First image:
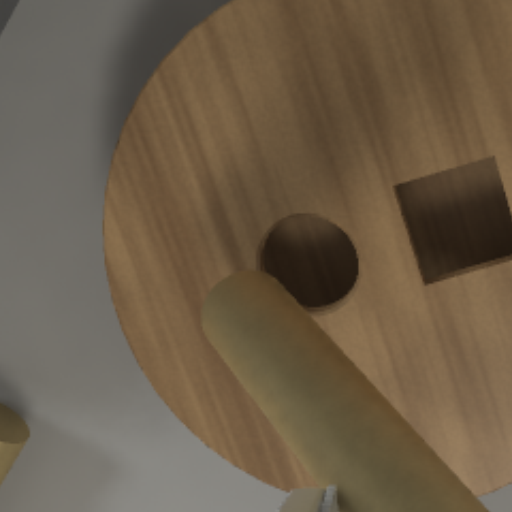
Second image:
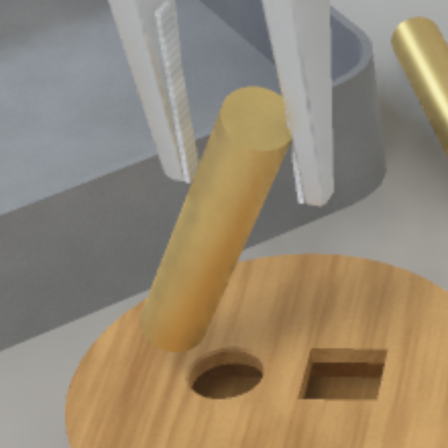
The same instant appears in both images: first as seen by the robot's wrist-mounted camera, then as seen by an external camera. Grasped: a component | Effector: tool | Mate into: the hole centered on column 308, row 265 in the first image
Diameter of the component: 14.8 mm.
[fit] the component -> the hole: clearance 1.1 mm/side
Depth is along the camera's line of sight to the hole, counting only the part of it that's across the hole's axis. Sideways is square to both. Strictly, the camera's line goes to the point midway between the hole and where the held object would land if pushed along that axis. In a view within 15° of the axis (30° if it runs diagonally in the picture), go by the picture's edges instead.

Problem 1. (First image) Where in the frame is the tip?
[245, 312]
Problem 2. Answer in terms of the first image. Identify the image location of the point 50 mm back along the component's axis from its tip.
[372, 465]
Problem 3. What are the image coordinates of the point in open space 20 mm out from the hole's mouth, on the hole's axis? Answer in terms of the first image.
[292, 295]
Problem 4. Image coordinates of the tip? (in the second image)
[173, 322]
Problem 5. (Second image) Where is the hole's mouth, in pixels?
[226, 372]
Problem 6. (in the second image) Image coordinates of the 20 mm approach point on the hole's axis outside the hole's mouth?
[213, 302]
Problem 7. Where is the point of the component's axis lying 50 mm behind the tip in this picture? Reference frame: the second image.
[222, 205]
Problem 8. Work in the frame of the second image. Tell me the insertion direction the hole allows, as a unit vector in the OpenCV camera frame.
[0.04, 0.82, 0.58]
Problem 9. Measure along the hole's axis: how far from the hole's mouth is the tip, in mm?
15.5 mm
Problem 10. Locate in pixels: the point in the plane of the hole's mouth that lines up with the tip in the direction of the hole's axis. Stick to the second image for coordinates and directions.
[184, 376]
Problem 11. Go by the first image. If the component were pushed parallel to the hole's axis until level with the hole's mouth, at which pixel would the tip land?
[260, 288]
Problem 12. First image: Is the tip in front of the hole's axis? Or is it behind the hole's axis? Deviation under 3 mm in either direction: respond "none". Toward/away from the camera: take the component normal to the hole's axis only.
behind
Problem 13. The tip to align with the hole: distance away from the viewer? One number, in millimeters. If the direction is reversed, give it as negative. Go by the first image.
-8.0
